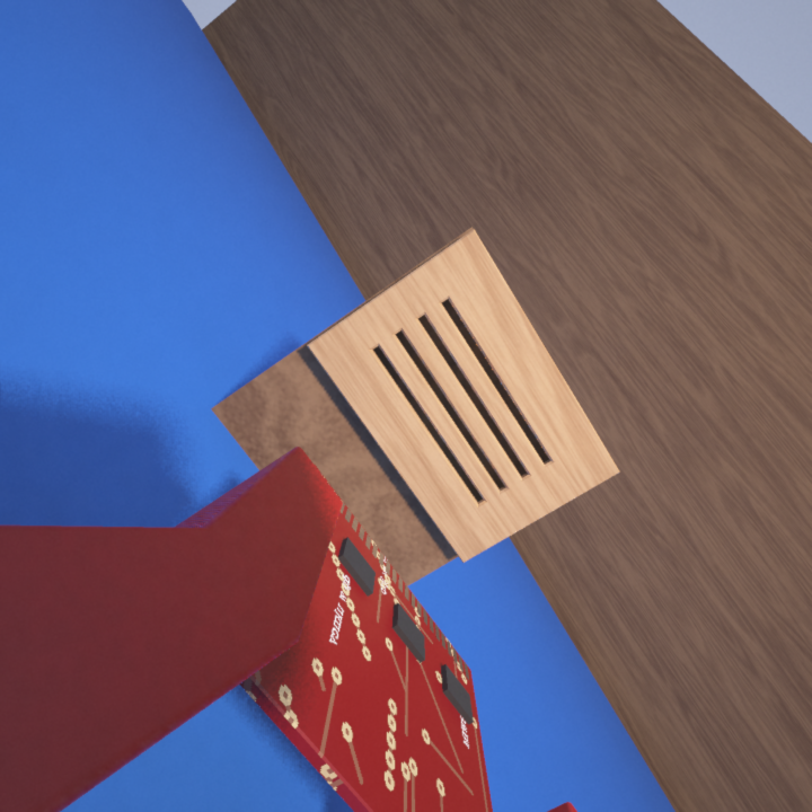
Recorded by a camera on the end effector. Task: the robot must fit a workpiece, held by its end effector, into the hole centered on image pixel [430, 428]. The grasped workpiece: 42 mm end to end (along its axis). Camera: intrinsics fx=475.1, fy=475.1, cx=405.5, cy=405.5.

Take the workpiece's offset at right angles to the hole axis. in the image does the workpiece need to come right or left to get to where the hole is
right
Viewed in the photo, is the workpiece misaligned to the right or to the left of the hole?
Left
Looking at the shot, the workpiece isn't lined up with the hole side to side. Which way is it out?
Left
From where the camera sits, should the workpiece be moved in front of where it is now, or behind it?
in front
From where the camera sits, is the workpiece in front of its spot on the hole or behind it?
behind
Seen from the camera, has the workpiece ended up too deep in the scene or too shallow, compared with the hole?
Too deep
